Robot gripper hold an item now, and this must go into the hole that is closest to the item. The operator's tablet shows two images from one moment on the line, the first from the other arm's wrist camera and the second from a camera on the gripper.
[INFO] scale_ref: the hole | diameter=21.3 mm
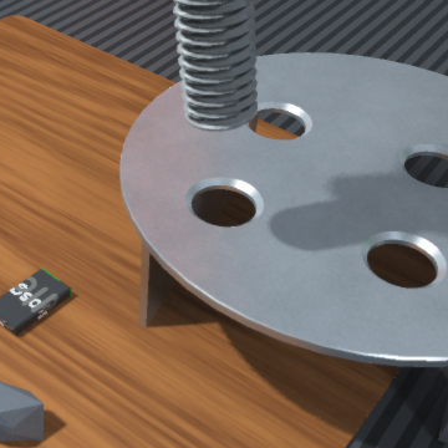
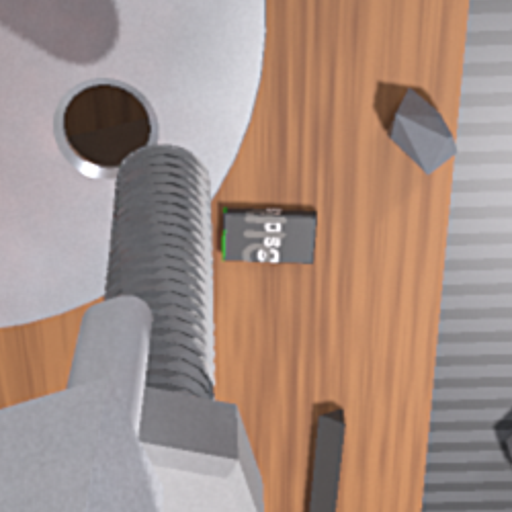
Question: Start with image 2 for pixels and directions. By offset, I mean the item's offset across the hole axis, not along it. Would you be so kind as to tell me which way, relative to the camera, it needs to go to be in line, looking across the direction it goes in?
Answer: Away from the camera

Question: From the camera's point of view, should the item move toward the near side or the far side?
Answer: Toward the far side.

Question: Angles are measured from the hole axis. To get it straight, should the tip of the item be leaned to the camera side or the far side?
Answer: Lean it 10° to the far side.

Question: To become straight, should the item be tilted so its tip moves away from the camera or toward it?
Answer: It should be tilted so its tip moves away from the camera.

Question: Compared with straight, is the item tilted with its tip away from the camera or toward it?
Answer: It's tilted with its tip toward the camera.

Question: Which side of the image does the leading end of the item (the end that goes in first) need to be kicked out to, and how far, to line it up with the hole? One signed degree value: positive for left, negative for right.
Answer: -4°

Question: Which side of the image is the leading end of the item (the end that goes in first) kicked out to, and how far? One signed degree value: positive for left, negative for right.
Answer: 4°

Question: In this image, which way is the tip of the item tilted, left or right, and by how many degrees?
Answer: Left, 4 degrees

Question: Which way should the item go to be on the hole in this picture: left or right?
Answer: left

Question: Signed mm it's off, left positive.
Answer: -14.6 mm
